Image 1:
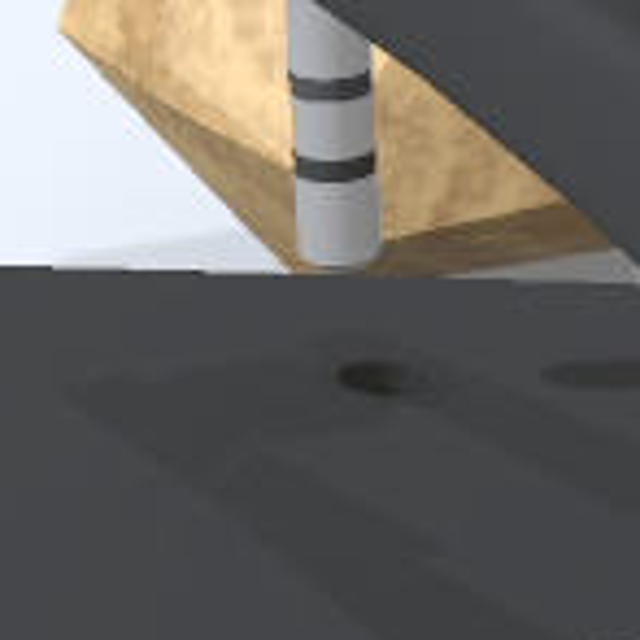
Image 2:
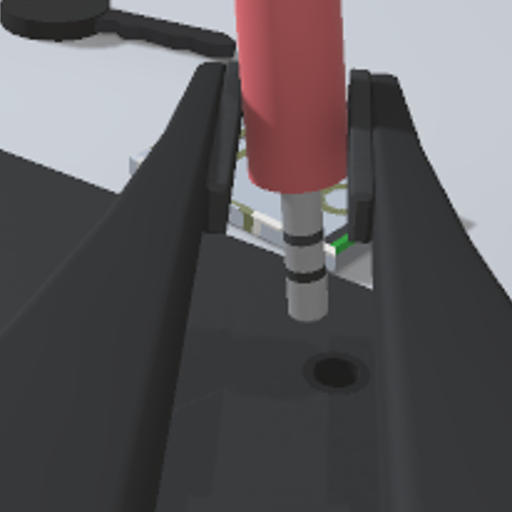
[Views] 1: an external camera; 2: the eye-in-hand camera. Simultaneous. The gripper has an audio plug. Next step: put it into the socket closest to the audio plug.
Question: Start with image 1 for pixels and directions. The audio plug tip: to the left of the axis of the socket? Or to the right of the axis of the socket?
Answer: left
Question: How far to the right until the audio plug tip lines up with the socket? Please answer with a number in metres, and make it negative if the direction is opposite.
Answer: +0.0023
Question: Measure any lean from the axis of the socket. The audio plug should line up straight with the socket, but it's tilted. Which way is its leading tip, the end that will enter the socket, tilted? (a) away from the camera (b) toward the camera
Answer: a
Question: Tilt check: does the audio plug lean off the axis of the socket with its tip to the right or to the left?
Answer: right
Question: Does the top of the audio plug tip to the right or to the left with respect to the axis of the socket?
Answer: left
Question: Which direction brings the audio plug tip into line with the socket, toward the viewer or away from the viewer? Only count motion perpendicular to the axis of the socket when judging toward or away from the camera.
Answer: away
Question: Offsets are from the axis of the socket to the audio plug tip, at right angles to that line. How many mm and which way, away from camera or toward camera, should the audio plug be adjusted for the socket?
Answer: 1.6 mm away from the camera.
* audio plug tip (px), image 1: (340, 262)
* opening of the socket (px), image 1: (384, 380)
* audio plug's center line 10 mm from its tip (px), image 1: (328, 35)
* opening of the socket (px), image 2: (335, 372)
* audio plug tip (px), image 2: (308, 315)
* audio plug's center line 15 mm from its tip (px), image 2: (298, 159)
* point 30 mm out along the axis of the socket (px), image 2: (362, 64)
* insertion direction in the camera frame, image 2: [-0.07, 0.93, 0.35]
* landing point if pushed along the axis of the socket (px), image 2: (304, 369)
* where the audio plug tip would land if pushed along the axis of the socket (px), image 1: (330, 388)
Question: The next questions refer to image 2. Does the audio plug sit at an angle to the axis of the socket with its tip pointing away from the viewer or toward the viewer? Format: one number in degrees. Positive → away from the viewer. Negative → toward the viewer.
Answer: -2
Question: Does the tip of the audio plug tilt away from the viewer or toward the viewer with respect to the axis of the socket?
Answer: toward
